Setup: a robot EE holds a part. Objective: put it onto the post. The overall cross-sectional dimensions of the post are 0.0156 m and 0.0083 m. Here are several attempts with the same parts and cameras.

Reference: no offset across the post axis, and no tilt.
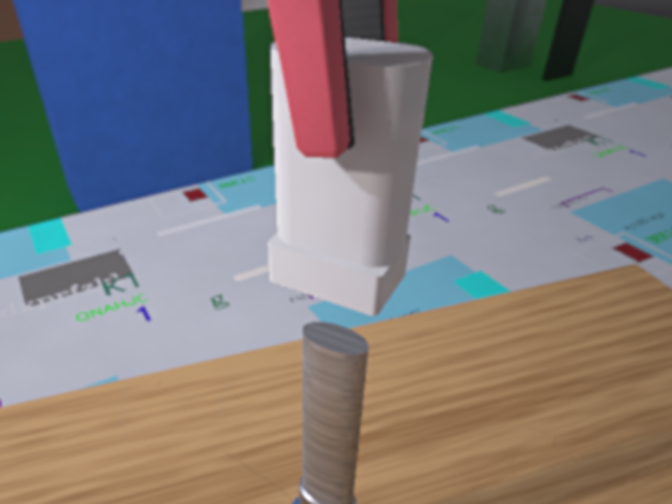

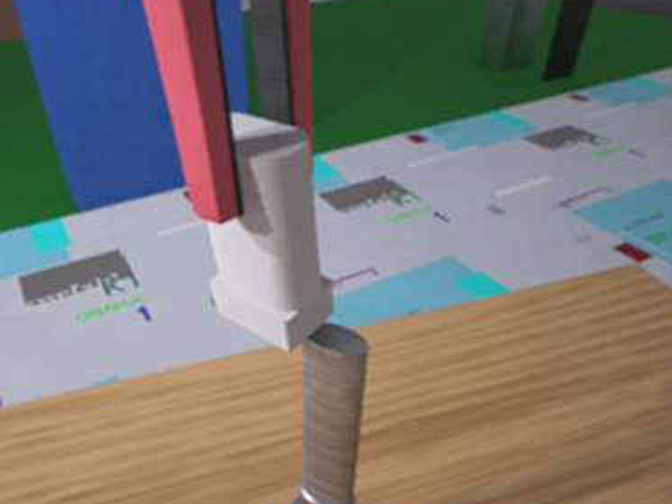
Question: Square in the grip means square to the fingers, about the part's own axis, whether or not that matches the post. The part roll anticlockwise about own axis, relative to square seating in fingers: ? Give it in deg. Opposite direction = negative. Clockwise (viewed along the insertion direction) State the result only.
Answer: -1.0
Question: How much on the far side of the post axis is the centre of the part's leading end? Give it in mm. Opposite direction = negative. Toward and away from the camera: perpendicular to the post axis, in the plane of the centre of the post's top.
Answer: 7
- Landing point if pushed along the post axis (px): [274, 315]
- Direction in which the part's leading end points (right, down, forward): [0.11, 0.75, 0.65]

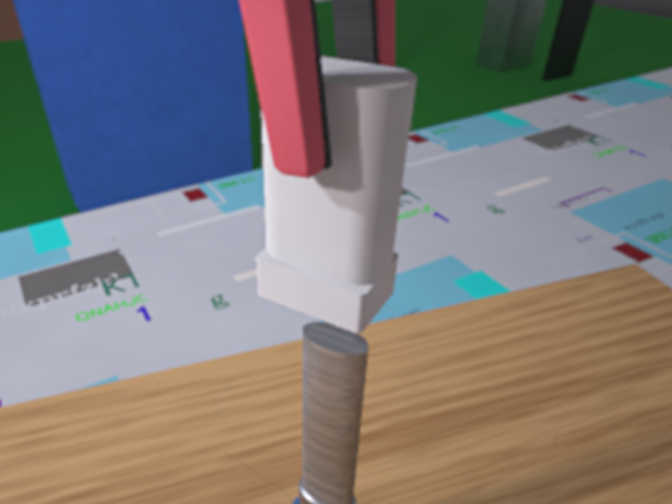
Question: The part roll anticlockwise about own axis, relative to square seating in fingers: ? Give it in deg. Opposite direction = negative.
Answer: 6.6
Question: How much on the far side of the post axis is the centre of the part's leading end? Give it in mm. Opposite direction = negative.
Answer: -2
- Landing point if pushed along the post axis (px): [324, 342]
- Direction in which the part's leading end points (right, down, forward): [0.01, 0.80, 0.60]

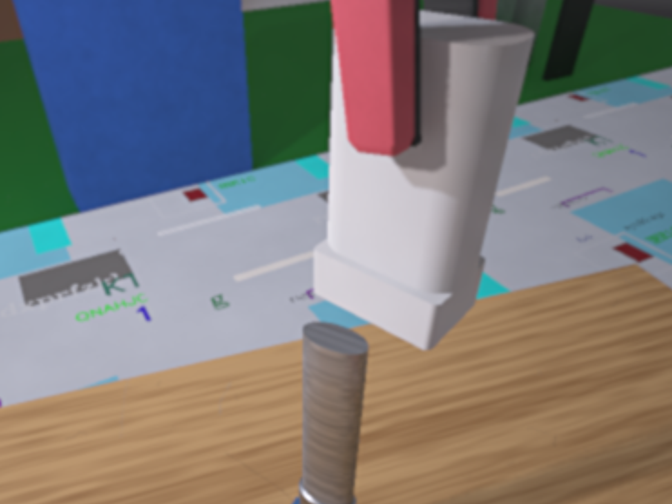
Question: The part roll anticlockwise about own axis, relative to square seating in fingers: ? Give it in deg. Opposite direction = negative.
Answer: 0.0
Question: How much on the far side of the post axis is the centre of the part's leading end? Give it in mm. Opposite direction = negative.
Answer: -13
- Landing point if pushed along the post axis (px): [380, 387]
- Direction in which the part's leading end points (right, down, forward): [0.02, 0.78, 0.62]

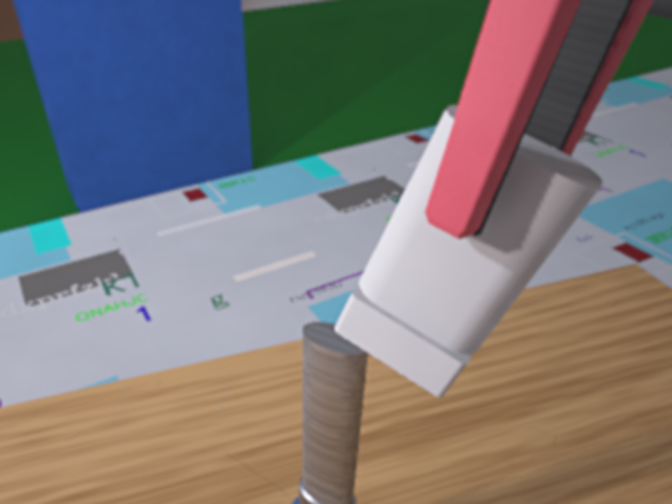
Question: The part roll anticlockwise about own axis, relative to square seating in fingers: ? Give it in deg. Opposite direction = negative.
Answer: 18.6
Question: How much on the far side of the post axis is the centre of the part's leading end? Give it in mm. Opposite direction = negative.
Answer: -8
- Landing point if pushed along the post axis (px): [394, 370]
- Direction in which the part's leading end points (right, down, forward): [-0.31, 0.74, 0.60]

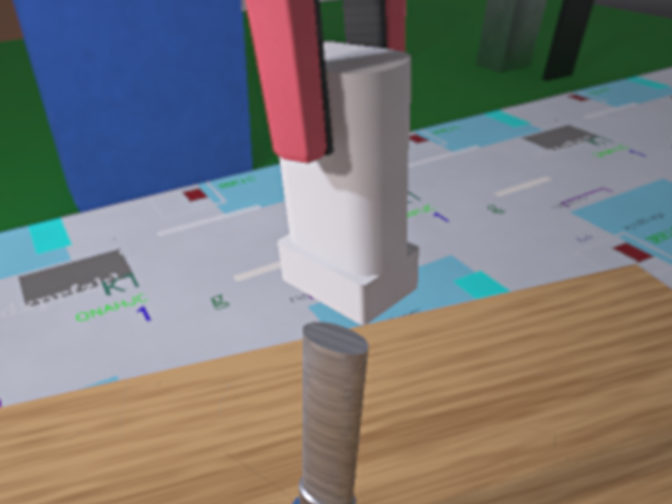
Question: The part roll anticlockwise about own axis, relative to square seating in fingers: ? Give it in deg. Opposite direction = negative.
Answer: -6.2
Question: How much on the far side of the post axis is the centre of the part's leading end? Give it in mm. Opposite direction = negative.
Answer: -1
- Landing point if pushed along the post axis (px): [344, 339]
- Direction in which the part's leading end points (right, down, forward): [0.11, 0.79, 0.60]

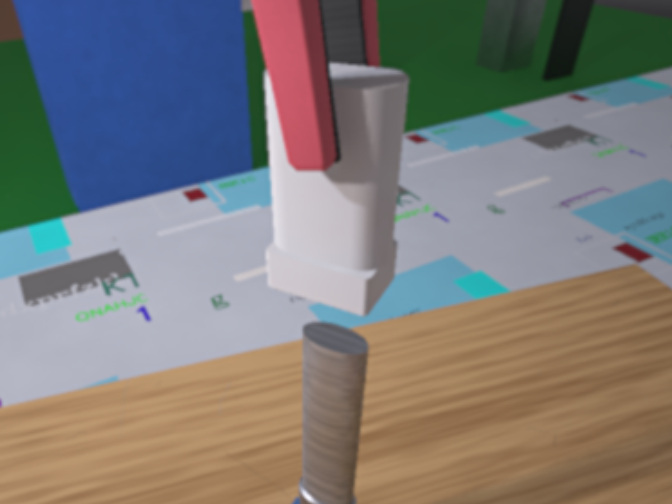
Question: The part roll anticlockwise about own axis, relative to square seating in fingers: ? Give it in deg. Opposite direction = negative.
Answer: 0.0
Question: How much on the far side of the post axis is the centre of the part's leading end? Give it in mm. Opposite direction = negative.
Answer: 6
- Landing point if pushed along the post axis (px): [330, 319]
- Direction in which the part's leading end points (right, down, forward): [0.04, 0.80, 0.60]

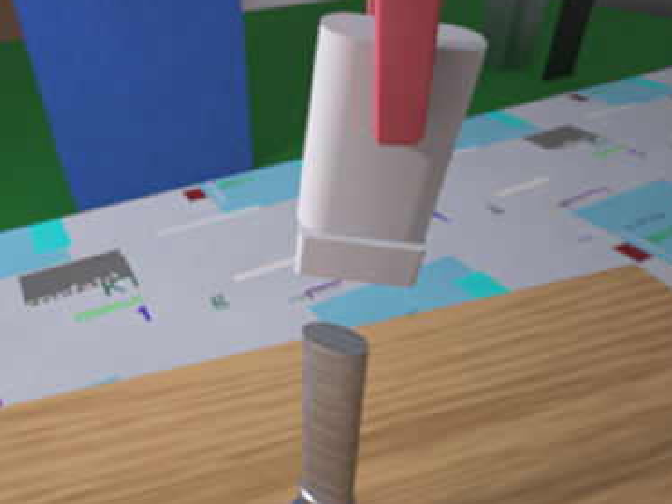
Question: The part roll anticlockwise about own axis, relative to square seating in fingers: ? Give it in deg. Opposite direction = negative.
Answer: 0.0
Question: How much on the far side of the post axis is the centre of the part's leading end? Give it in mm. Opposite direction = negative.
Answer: 4
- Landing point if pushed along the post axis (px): [349, 327]
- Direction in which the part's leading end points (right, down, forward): [-0.09, 0.74, 0.67]
